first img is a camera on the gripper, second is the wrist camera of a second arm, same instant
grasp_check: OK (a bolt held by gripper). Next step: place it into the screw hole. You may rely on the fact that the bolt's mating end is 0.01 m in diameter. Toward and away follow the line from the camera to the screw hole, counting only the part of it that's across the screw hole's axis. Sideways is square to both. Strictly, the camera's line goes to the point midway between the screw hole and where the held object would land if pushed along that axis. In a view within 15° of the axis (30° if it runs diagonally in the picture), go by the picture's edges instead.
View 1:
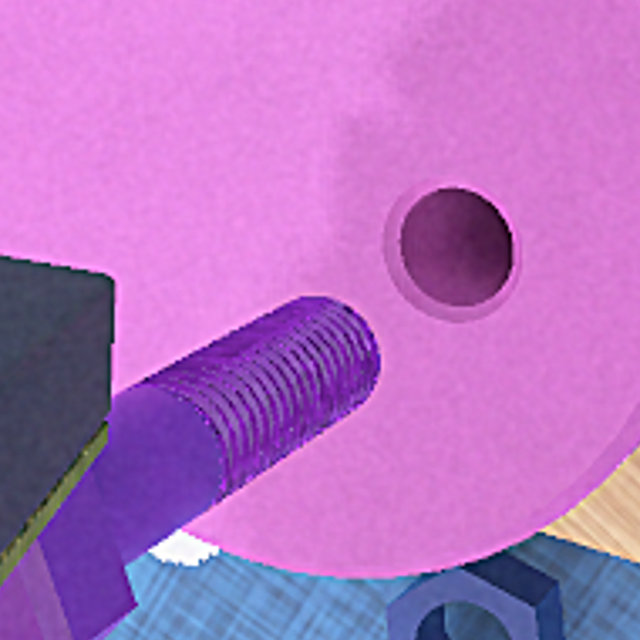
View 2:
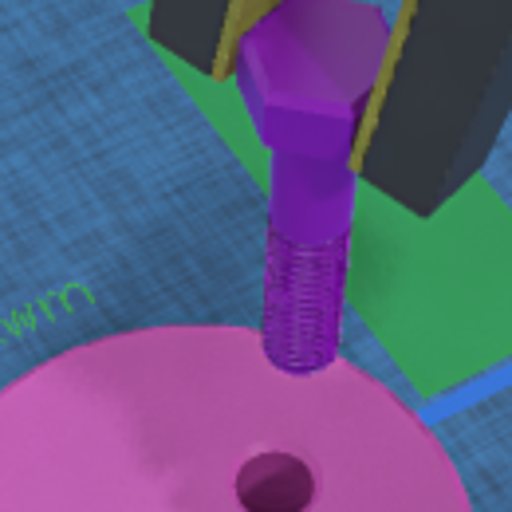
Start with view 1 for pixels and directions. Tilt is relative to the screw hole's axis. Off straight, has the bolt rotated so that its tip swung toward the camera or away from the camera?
Toward the camera
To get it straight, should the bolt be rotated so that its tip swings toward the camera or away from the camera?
Away from the camera
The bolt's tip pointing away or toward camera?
toward
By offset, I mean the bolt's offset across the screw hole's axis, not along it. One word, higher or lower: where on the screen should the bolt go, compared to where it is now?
higher
